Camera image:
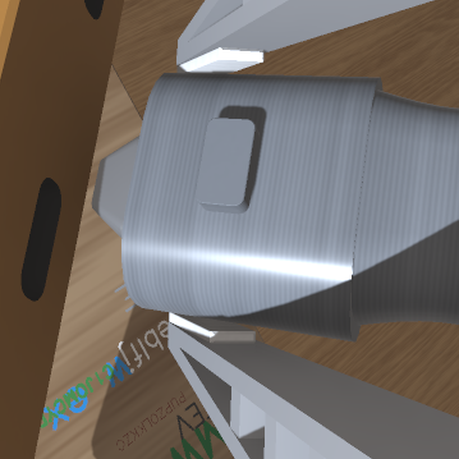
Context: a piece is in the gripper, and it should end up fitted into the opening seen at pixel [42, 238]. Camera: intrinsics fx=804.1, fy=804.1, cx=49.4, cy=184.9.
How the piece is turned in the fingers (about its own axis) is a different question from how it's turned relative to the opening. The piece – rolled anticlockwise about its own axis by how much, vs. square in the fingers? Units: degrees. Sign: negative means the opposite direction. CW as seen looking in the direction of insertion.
-17

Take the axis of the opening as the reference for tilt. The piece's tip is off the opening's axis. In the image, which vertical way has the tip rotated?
Up

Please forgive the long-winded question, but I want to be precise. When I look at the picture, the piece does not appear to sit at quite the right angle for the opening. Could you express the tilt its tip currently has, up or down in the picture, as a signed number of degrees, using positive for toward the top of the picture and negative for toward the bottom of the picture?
+4°

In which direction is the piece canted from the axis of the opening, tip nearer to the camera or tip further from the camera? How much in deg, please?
1 degree nearer

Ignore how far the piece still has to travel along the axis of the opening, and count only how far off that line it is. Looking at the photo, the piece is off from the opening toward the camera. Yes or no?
No

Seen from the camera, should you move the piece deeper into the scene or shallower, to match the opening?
Shallower

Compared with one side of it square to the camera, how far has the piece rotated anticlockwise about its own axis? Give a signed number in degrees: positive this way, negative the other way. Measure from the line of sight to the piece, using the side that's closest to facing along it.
-16

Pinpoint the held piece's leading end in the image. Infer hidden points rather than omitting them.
(99, 185)

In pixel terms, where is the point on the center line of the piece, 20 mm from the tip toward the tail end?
(235, 197)

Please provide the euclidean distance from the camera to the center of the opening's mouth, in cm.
10.5 cm

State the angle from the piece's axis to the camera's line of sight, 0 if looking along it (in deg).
67

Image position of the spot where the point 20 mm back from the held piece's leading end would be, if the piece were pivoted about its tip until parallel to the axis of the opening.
(235, 187)

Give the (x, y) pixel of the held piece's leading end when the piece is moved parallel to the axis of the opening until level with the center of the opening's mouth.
(90, 184)
